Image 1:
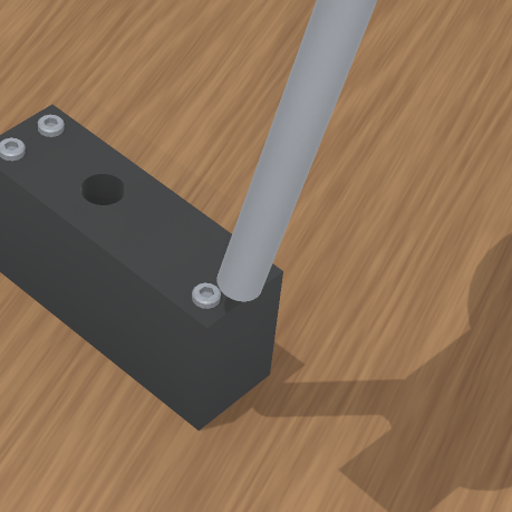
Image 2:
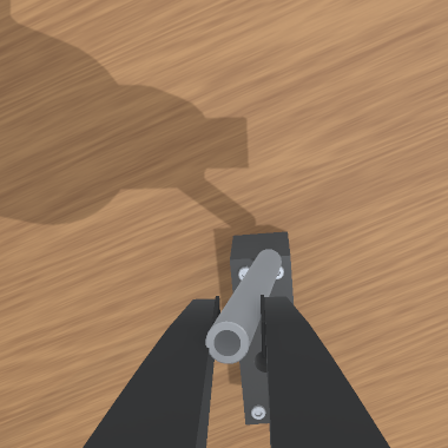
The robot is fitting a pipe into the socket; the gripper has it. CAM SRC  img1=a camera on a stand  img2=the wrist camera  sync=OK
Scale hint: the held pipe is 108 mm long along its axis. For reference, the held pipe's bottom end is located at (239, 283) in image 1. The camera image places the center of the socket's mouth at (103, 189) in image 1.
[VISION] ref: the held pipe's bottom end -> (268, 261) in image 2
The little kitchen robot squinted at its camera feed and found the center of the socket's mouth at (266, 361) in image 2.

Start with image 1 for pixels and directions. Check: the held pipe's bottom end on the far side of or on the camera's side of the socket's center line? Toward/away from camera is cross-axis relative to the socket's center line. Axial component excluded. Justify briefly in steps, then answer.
Image 1: tip at (239, 283), socket at (103, 189)
Image 2: tip at (268, 261), socket at (266, 361)
Let g be the gap along the axis, d the offset away from image 1's camera, and s the offset to the right in image 1
s ≈ 27.7 mm
In image 1 it looks -17.3 mm out along the axis: 0.72 g + 0.69 d - 0.04 s = -17.3
In image 2 it looks 1.1 mm across the axis (right is positive): -0.69 d - 0.73 s = 1.1
Solving: g = 7.1 mm, d = -30.9 mm
Answer: camera's side
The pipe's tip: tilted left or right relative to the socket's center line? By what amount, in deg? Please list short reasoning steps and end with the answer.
Tip at (239, 283)
50 mm back along its center line: (310, 96)
If it were straight, that would be at (260, 78)
The difference has a component of 50.3 px right
At about 6.02 px/mm, that's 50.3 / 6.02 = 8.4 mm
Its back end leans asin(8.4 / 50) = 10° that way, so its tip points left
Answer: left, 10°
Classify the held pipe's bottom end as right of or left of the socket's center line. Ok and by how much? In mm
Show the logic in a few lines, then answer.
Tip at (239, 283), socket at (103, 189)
Gap along the axis ≈ 7.4 mm
Pushed straight in, it lands at (237, 308)
Its miss has a component of 139.7 px right
Scale that way ≈ 5.05 px/mm
Offset = 139.7 / 5.05 = 27.7 mm
Answer: right, 27.7 mm
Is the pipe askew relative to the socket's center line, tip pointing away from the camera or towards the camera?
away
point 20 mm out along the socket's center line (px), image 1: (103, 115)
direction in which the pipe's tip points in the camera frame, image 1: [-0.26, 0.60, 0.76]
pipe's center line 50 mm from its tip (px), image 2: (254, 288)
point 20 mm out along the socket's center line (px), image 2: (266, 386)
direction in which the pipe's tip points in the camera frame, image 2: [0.09, -0.18, 0.98]
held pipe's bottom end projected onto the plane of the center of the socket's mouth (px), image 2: (268, 255)
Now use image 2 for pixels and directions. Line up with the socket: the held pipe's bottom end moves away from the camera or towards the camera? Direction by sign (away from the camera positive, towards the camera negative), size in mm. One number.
41.5
